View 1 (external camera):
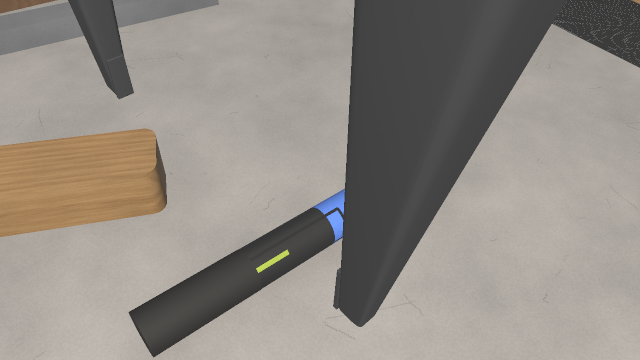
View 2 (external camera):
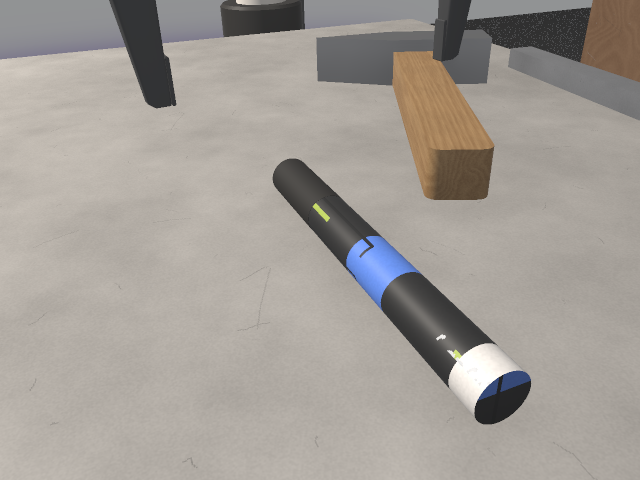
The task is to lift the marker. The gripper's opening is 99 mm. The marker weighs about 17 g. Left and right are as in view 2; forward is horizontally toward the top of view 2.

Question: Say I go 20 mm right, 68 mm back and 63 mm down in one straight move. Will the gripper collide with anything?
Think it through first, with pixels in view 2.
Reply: Path of the gripper's tip: (318, 79) to (394, 356)
Height above the table: 57 mm to -6 mm
After 86 mm, a finger hits the table at (509, 275).
Answer: Yes
